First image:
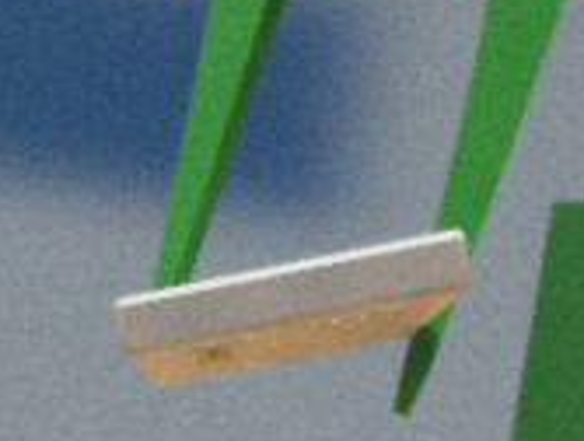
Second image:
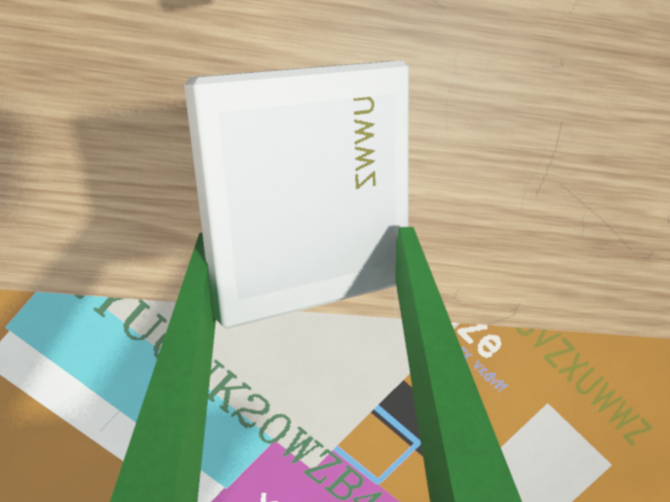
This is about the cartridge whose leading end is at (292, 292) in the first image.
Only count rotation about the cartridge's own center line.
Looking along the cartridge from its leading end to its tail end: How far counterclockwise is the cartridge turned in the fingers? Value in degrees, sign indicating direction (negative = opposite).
+26
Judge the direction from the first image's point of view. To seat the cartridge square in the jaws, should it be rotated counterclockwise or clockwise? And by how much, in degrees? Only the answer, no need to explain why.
26° clockwise
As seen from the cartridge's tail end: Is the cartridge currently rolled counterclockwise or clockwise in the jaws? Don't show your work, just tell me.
clockwise
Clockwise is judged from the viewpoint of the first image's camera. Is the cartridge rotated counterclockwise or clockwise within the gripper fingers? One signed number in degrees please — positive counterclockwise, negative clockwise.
+26
